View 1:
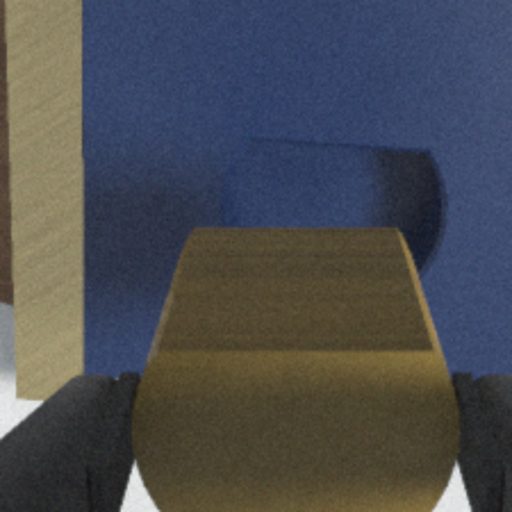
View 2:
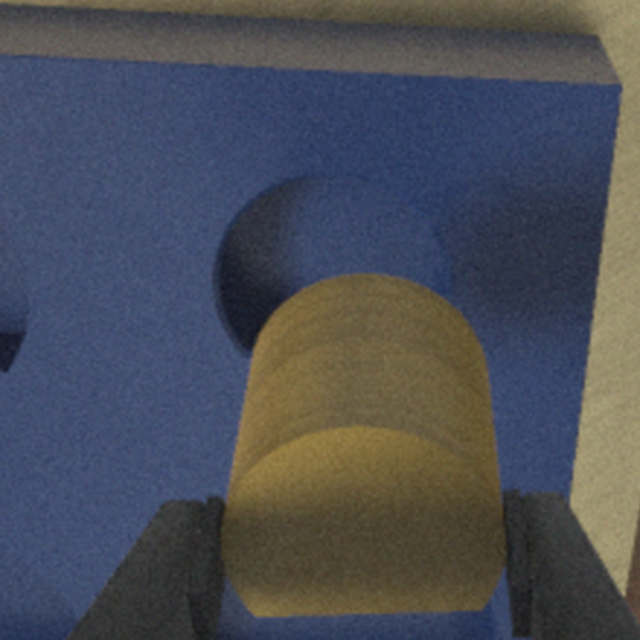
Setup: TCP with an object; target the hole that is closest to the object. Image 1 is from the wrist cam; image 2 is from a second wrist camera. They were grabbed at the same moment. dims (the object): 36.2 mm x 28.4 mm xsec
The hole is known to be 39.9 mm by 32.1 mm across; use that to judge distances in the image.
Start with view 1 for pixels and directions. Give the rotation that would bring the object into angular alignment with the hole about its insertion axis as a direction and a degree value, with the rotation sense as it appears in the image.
clockwise 4 deg
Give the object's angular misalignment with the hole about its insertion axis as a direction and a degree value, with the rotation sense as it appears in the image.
anticlockwise 4 deg
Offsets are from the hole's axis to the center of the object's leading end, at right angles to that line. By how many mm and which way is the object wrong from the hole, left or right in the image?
5.9 mm left
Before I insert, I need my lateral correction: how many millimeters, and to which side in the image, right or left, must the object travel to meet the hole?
5.9 mm, right
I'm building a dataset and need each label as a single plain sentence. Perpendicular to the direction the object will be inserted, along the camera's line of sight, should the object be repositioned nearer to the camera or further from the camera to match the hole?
It should be repositioned nearer to the camera.
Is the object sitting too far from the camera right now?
Yes
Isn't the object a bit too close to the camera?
No
